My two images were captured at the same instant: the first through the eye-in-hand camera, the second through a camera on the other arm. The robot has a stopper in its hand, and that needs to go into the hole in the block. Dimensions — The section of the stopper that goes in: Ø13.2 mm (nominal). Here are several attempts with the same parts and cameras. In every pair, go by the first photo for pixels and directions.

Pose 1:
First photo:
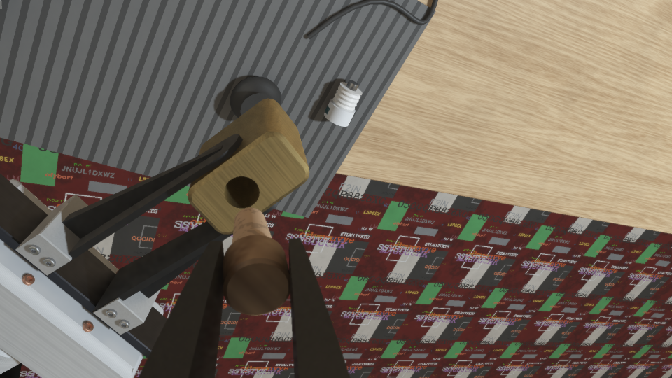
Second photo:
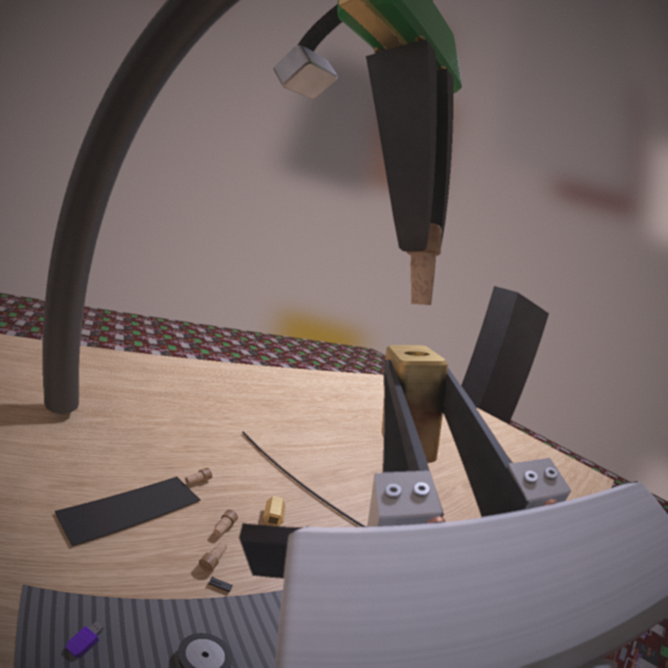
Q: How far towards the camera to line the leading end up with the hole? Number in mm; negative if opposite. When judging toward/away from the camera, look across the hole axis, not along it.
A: -0.4

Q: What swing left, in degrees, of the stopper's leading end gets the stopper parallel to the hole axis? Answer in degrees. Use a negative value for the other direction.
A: -3

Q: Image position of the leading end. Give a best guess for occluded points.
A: (249, 221)

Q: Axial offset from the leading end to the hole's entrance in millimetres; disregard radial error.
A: 25.1 mm

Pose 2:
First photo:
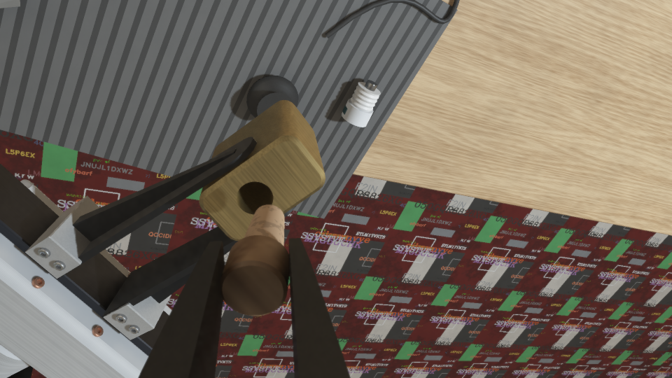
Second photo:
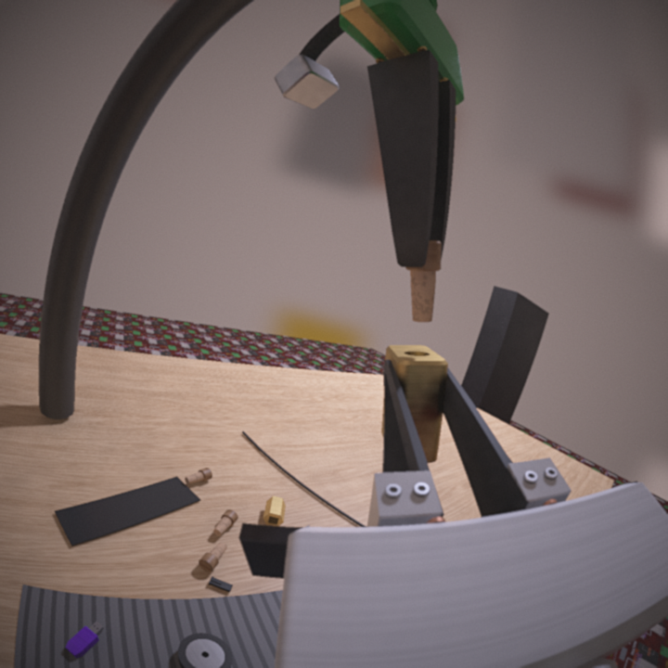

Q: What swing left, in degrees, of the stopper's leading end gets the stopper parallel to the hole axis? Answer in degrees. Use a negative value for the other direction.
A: 6

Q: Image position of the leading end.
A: (269, 218)

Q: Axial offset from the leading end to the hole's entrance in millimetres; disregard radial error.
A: 16.7 mm

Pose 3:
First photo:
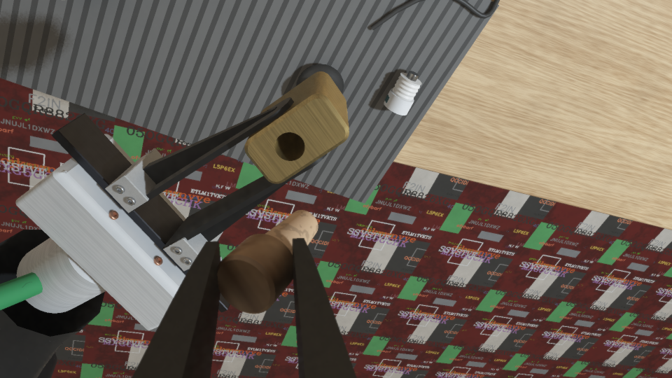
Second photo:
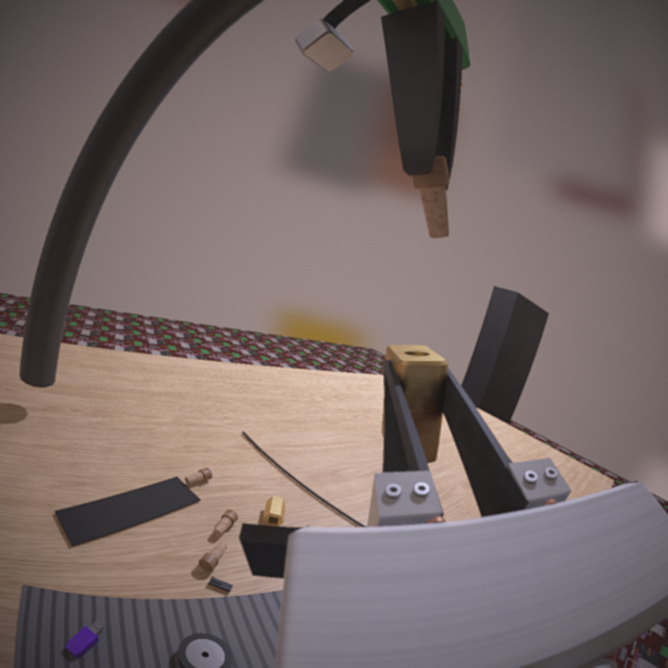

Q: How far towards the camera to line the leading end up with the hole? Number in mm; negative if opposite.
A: 5.0

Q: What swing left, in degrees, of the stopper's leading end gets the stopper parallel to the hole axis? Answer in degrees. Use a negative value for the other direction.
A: 20

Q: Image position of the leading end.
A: (303, 224)

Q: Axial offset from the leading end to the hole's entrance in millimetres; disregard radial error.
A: 61.3 mm

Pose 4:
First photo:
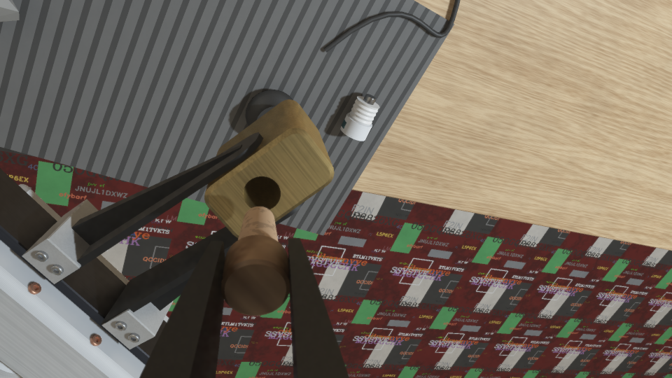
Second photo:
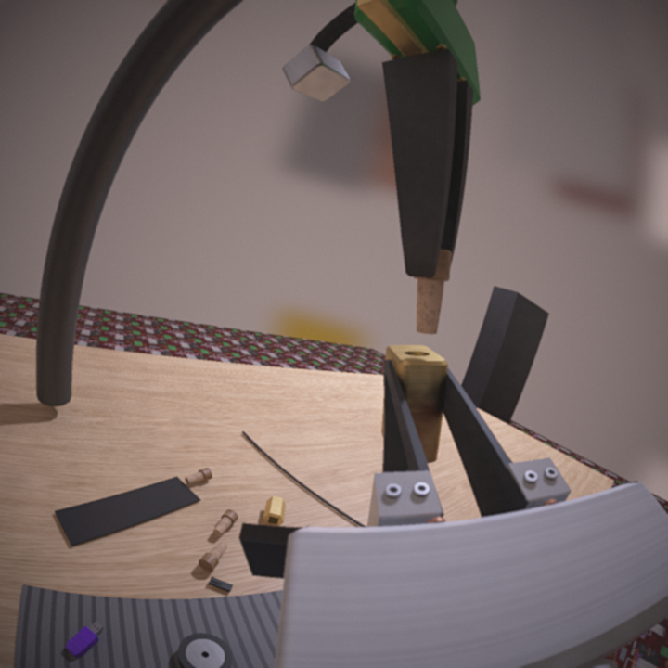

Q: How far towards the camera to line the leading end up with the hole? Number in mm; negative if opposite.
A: 5.1

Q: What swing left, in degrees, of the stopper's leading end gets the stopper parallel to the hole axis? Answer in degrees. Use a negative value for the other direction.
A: 1

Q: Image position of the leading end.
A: (259, 220)

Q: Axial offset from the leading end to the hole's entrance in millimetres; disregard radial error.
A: 11.7 mm

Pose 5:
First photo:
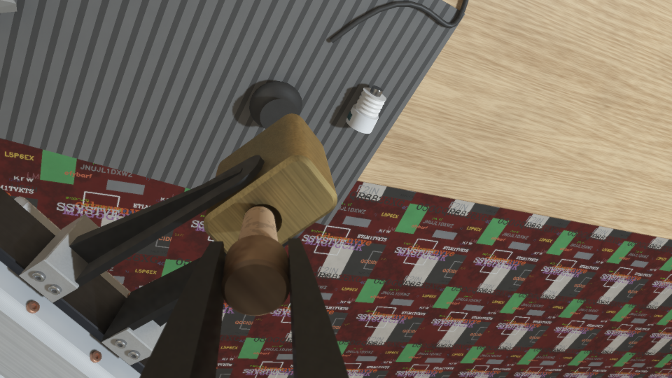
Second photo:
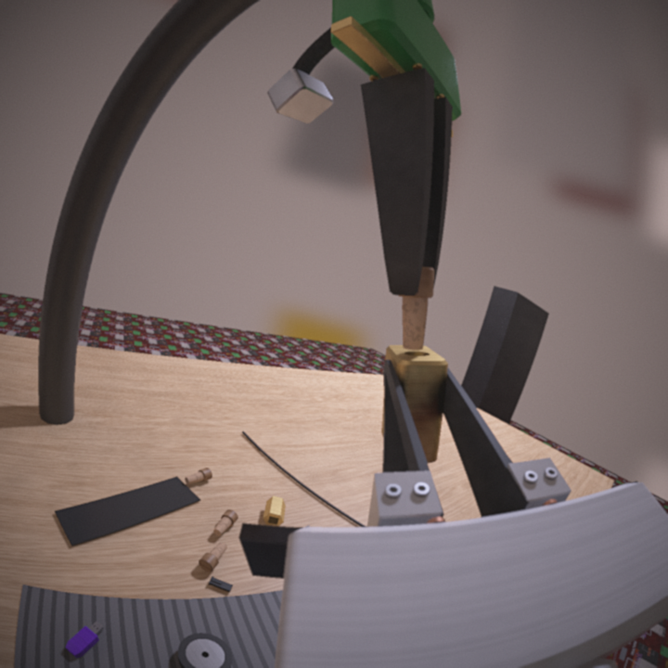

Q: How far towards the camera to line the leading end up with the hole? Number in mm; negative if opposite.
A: -1.9

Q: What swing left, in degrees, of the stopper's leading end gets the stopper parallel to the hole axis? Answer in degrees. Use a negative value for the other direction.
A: 0

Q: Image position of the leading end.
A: (259, 220)

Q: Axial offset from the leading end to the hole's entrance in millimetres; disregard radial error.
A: 2.8 mm
